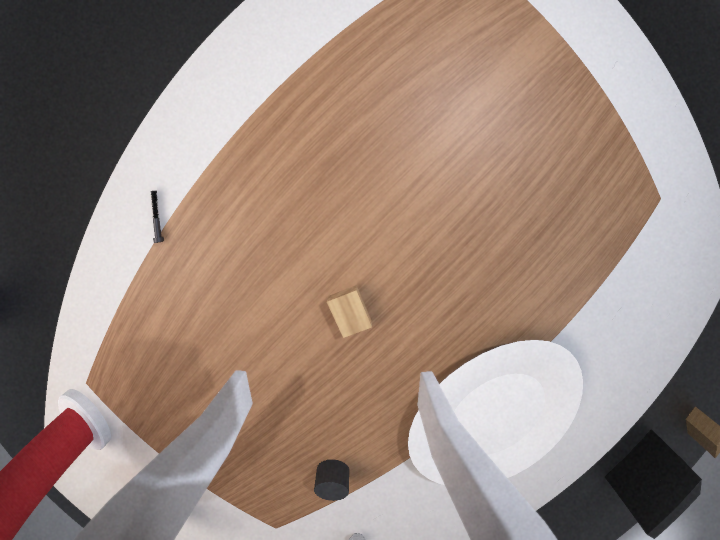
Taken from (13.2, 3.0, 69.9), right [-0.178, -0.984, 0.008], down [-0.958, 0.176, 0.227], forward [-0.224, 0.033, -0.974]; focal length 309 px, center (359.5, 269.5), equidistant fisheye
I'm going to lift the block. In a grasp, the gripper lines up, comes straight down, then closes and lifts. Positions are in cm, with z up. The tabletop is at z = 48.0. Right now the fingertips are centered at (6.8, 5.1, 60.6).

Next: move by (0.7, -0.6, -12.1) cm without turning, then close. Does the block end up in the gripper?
No.

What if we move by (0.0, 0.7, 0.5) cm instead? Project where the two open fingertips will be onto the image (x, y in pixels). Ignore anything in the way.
(229, 396) and (402, 401)

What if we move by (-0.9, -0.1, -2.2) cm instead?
(273, 377) and (414, 377)

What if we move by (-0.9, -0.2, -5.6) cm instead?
(290, 344) and (406, 343)

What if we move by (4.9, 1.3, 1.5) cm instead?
(154, 281) and (358, 280)

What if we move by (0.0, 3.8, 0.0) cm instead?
(172, 391) and (316, 405)

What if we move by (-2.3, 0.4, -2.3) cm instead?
(271, 401) and (405, 402)

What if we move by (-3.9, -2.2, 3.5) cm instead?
(323, 523) and (501, 506)

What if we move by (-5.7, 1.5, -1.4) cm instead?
(268, 462) and (392, 465)
